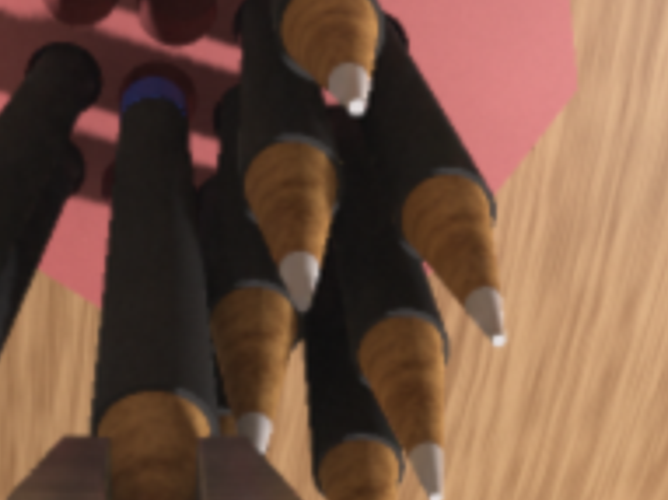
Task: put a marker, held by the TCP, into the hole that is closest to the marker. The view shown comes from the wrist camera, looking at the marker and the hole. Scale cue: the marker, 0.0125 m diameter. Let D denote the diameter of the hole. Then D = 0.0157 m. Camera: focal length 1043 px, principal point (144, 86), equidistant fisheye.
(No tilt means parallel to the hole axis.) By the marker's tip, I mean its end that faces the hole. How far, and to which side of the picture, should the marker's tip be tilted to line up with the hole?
5° to the right

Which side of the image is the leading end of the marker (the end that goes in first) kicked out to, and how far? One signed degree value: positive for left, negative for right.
5°
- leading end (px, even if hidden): (153, 107)
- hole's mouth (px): (157, 100)
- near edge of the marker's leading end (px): (161, 81)
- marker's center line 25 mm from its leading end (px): (153, 152)
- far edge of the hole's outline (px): (147, 136)
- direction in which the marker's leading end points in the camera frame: [0.01, -0.28, 0.96]
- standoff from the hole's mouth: 7.6 mm
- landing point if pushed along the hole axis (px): (157, 95)
